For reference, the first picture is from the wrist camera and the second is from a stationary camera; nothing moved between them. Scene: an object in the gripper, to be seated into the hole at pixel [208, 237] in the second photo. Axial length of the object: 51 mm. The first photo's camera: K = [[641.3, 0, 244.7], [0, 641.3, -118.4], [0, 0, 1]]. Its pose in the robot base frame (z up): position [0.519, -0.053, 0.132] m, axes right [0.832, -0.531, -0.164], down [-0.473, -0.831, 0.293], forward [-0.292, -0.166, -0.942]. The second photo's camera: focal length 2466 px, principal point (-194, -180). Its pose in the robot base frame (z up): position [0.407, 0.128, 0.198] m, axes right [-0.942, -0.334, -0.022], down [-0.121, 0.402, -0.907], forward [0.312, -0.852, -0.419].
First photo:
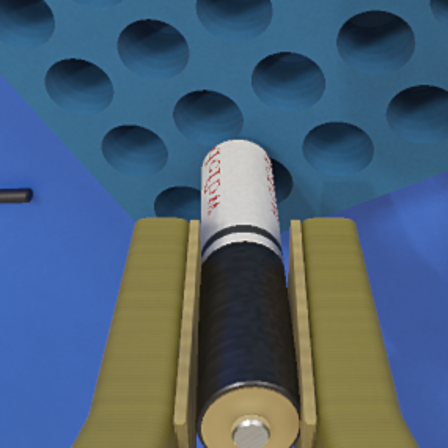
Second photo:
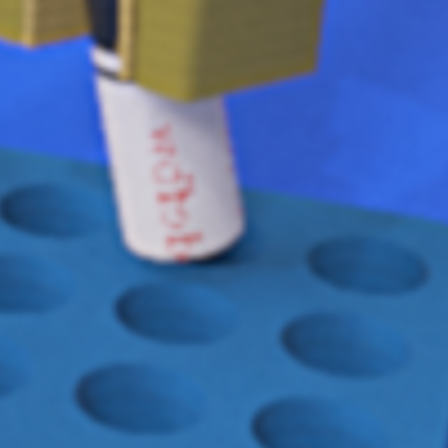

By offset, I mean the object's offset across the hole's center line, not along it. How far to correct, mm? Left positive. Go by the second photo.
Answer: -2.9 mm
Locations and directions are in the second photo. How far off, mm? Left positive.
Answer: 2.9 mm
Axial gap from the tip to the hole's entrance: 5.5 mm
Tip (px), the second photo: (184, 231)
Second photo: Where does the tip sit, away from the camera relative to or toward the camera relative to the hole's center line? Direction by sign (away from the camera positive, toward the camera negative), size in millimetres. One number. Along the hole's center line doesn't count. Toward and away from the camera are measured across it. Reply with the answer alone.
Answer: -9.4
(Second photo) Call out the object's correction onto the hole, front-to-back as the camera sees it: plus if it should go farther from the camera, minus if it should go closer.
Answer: +9.4 mm
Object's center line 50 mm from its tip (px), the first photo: (250, 426)
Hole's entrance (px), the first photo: (258, 181)
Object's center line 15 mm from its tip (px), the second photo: (165, 120)
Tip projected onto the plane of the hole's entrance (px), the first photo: (239, 148)
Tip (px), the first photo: (236, 168)
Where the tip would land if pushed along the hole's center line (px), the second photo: (181, 271)
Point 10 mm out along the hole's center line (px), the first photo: (254, 220)
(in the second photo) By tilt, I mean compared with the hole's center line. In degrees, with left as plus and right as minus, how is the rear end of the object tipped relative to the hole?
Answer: +12°
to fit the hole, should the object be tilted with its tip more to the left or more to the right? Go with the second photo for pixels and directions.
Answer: left
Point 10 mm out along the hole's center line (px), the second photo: (213, 166)
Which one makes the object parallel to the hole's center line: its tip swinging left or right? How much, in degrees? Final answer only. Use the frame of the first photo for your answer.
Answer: Right, 8°
